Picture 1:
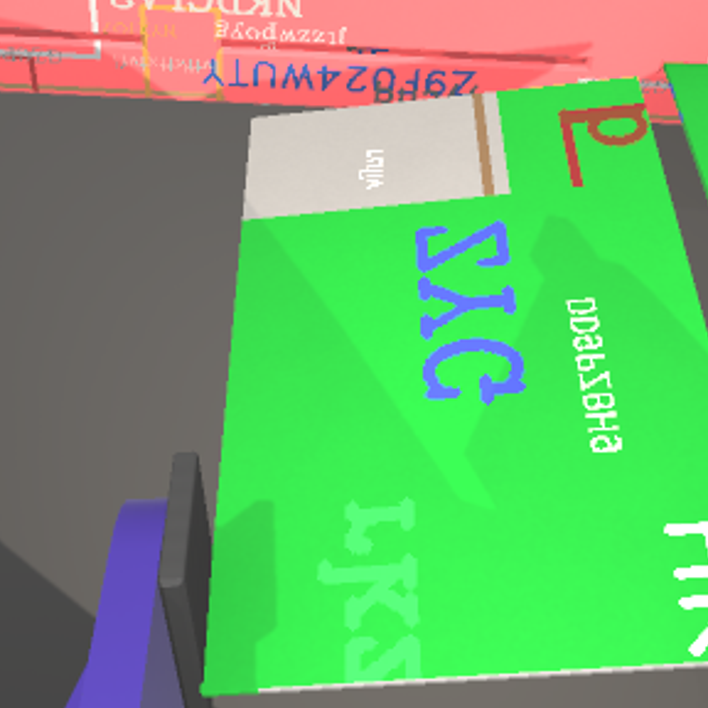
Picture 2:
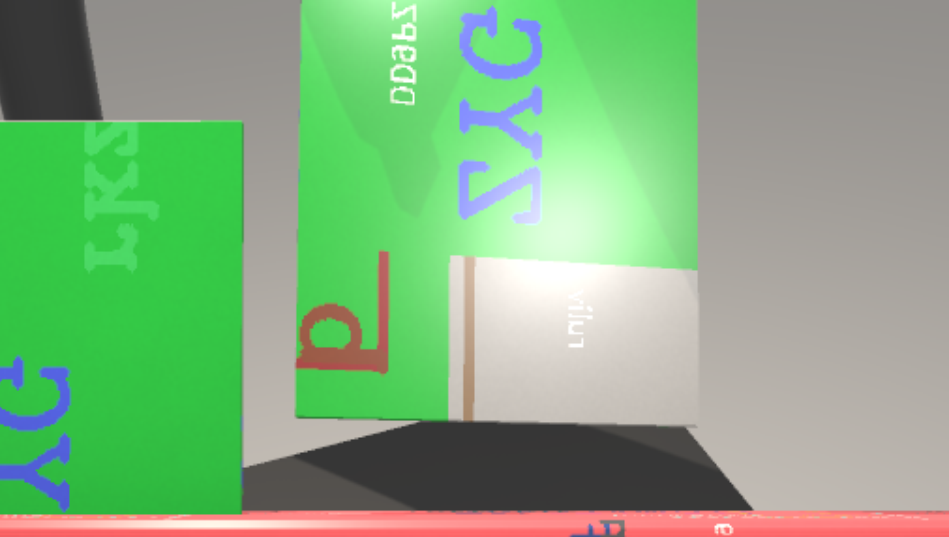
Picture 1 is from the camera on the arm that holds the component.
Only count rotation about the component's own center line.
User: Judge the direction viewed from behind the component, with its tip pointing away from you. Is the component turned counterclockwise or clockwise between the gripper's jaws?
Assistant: Counterclockwise

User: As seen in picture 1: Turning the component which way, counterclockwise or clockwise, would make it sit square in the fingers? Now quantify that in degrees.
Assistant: 7° clockwise

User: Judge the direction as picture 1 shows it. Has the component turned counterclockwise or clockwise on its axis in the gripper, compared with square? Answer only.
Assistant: Counterclockwise
